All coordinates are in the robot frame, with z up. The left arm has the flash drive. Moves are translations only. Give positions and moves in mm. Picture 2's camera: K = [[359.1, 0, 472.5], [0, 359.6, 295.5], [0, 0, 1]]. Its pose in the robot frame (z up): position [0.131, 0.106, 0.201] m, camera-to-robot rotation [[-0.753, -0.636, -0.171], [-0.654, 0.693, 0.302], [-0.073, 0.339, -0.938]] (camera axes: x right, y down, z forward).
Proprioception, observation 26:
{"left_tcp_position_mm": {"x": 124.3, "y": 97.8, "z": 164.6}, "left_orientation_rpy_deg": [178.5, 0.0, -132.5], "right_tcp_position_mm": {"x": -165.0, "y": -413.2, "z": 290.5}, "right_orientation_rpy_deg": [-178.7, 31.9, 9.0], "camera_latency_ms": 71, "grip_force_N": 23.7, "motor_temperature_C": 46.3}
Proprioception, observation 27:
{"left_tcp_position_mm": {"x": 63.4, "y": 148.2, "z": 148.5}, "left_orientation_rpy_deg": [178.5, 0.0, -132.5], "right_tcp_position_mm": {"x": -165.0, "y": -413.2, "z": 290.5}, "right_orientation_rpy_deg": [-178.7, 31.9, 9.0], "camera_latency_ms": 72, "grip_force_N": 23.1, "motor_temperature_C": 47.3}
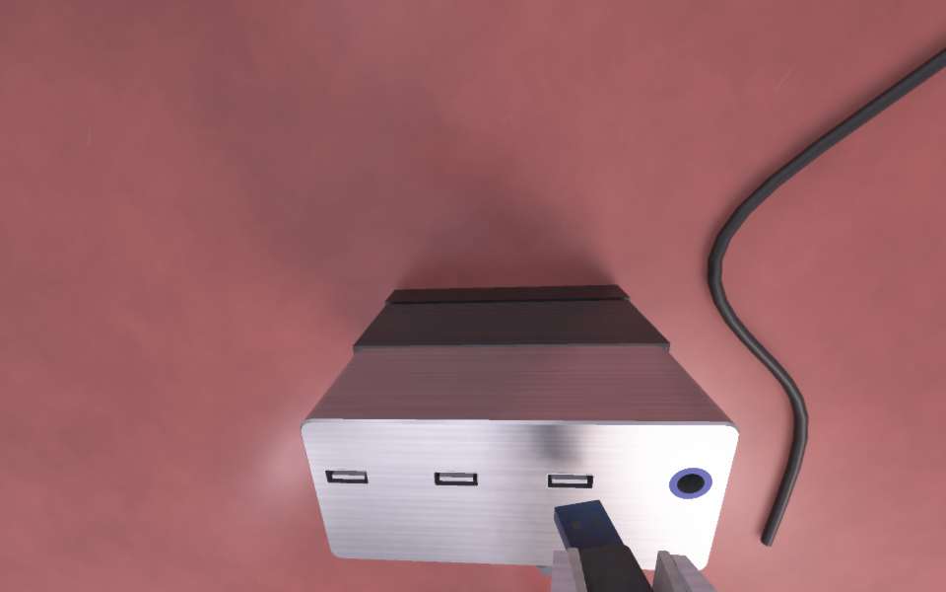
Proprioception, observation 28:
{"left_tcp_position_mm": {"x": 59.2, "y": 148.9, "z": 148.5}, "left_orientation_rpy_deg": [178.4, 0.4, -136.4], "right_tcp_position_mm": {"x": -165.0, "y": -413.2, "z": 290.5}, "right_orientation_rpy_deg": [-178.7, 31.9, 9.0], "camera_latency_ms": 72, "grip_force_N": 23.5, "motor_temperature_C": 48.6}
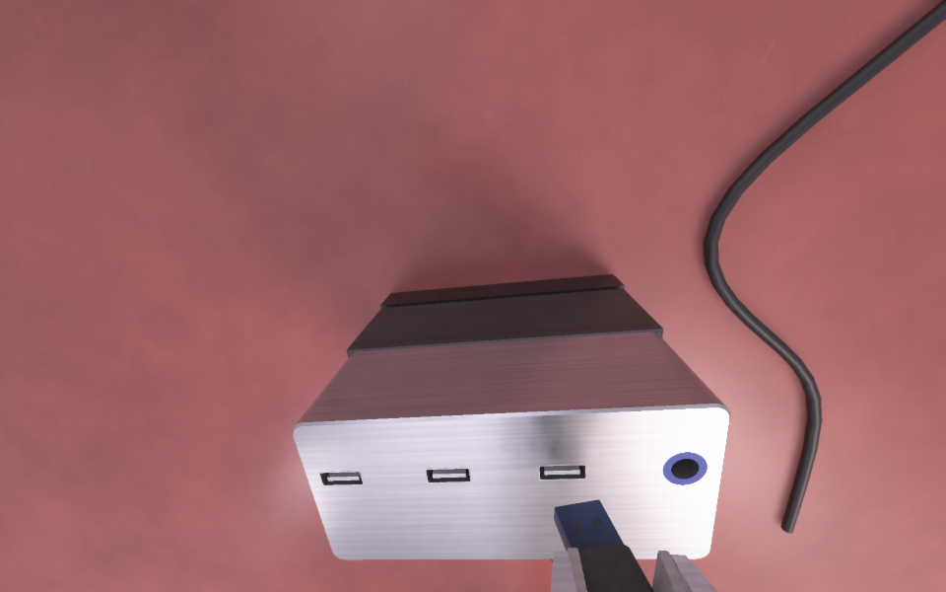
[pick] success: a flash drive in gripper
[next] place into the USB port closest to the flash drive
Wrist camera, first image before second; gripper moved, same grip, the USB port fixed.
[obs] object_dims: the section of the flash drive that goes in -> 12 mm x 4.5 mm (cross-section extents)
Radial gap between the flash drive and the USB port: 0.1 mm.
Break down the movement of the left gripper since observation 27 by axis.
{"x": -4.2, "y": 0.7, "z": 0.0}

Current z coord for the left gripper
148.5
